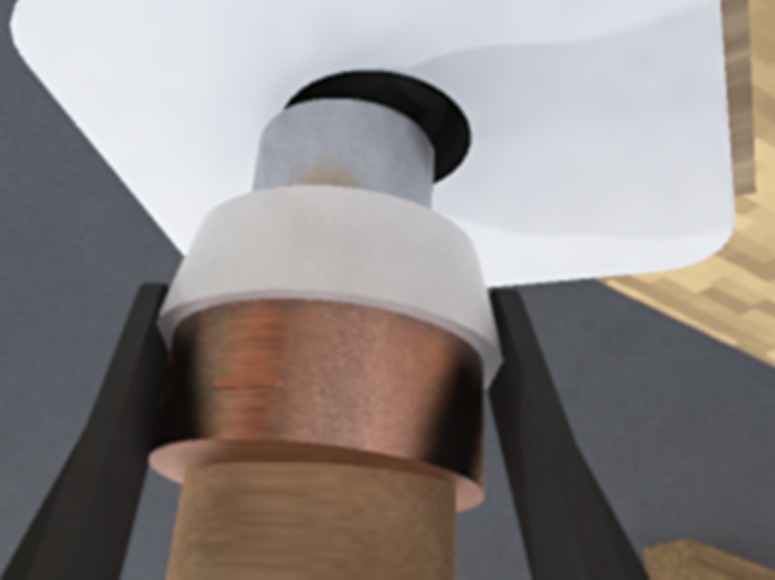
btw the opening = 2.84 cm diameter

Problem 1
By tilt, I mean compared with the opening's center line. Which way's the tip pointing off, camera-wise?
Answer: Toward the camera.
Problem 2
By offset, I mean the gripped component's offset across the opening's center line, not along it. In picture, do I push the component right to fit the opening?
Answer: Yes
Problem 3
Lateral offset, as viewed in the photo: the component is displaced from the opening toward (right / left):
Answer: Left
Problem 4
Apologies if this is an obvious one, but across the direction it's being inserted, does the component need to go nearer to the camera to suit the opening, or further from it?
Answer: further
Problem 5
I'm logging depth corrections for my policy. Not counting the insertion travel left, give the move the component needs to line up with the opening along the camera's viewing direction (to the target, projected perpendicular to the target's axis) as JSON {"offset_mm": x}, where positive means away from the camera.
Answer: {"offset_mm": 2.1}
